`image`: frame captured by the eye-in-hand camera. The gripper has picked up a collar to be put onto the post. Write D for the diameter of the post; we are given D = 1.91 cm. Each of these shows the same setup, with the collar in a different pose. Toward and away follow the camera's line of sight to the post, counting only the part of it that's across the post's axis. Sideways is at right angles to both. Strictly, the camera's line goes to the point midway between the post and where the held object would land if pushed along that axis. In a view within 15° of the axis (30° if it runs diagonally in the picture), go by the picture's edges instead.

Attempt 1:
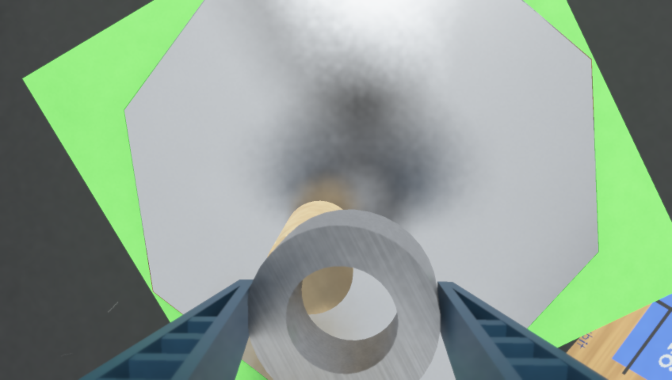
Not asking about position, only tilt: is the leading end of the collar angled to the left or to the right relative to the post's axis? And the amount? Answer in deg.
right, 5°
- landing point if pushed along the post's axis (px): [351, 276]

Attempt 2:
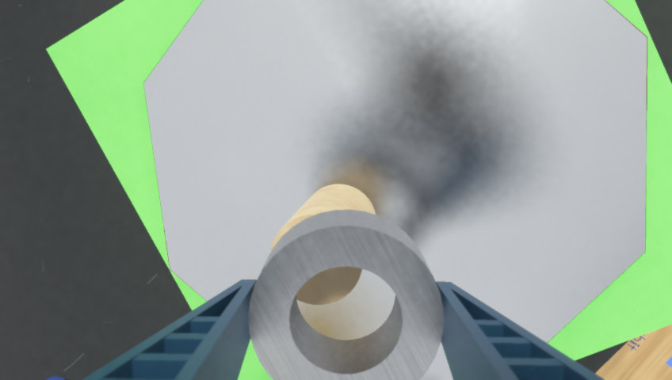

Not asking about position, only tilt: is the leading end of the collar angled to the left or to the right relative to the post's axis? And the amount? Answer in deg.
left, 6°

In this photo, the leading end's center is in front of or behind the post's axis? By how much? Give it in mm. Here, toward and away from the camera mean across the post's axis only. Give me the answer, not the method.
behind, 2 mm
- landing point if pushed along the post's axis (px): [347, 286]
